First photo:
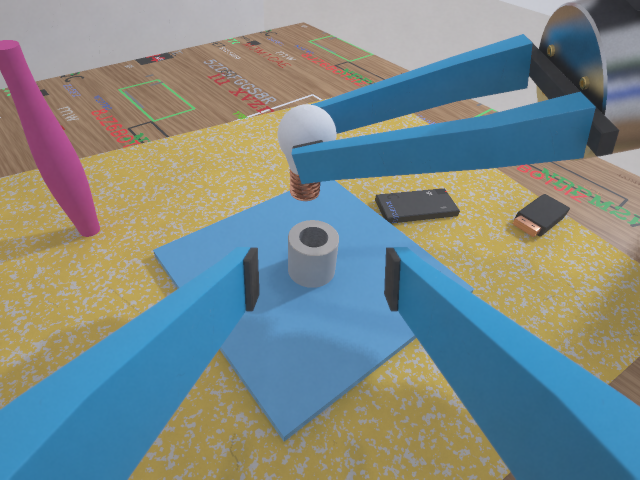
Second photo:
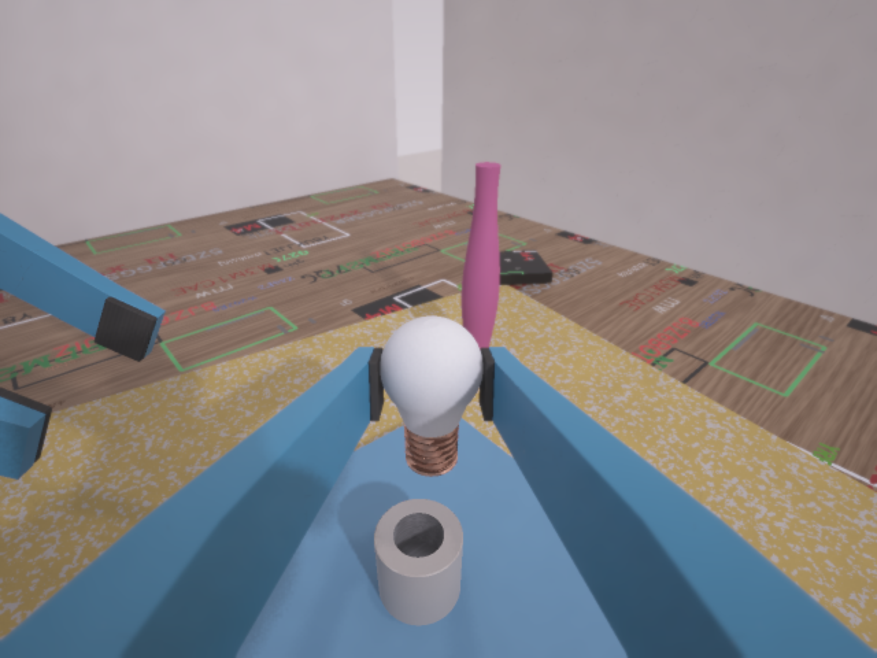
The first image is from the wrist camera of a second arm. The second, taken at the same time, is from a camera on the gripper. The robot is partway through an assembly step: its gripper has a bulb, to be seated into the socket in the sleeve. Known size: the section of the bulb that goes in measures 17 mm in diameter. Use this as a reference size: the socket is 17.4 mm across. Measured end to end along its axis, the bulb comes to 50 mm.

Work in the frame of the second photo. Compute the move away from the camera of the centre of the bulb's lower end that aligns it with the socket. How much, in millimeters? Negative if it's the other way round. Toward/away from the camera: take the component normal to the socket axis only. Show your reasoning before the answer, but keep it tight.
The second photo: bottom at [431, 457], socket at [418, 534]
The first photo: bottom at [304, 192], socket at [313, 236]
Let g be the gap along the axis, d the offset away from the second photo's camera, and s the offset to the right in the second photo
s ≈ 4.4 mm
In the second photo it looks 22.4 mm out along the axis: 0.58 g + 0.81 d - 0.02 s = 22.4
In the first photo it looks 24.1 mm out along the axis: 0.71 g - 0.04 d + 0.7 s = 24.1
Solving: g = 30.0 mm, d = 6.3 mm
Answer: -6.3

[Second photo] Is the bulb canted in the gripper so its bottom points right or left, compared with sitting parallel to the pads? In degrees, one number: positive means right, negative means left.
0

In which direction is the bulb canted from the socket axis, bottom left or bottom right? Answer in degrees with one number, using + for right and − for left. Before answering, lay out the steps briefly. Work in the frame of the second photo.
Bottom at [431, 457]
30 mm back along its center line: [431, 382]
If it were straight, that would be at [431, 382]
The difference has a component of 0.0 px left
At about 3.5 px/mm, that's 0.0 / 3.5 = 0.0 mm
Its top leans asin(0.0 / 30) = 0° that way
Answer: 0
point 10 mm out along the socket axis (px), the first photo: [314, 224]
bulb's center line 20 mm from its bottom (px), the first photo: [306, 161]
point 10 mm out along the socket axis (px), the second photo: [418, 515]
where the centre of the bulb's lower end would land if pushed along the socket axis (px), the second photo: [431, 518]
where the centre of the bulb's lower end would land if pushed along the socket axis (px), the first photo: [303, 231]
